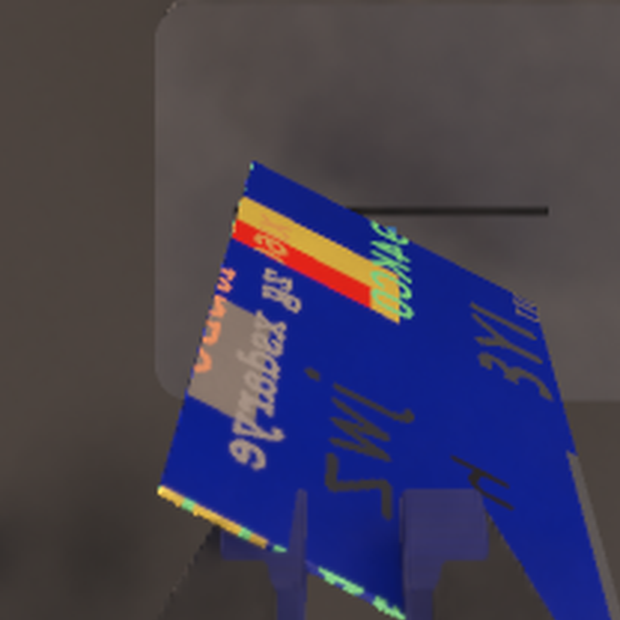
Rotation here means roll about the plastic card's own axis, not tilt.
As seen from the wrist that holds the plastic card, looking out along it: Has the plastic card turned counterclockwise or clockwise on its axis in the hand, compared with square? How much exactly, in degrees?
clockwise, 27°
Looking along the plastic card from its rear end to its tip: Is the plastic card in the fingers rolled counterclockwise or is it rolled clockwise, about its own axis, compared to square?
clockwise
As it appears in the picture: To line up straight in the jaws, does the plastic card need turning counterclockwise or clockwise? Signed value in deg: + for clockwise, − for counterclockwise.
-27
